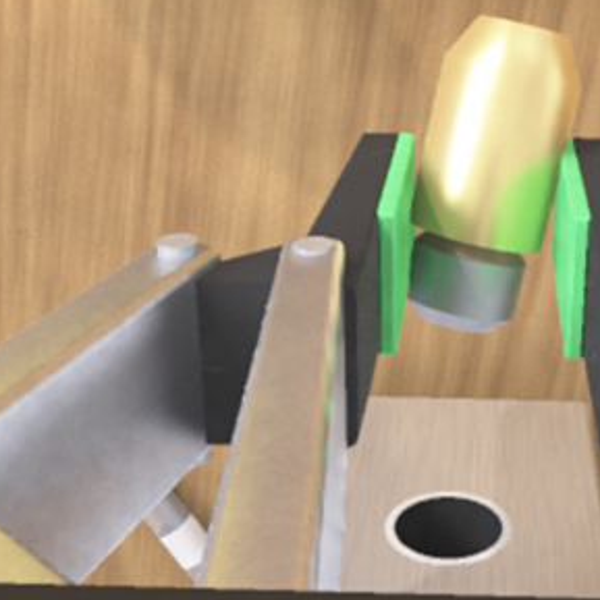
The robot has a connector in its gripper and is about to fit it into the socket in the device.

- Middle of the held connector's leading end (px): [454, 319]
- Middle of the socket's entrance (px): [448, 526]
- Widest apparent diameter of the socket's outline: 109 px
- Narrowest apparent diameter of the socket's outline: 63 px
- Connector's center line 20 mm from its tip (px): [483, 196]
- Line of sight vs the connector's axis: 77°
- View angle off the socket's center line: 56°
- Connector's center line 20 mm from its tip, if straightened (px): [456, 199]
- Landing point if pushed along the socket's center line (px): [451, 530]
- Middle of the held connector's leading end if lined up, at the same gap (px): [451, 317]
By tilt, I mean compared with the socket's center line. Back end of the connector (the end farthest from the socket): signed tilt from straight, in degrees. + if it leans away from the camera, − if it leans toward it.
11°
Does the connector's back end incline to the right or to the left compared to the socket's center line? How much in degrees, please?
12° right
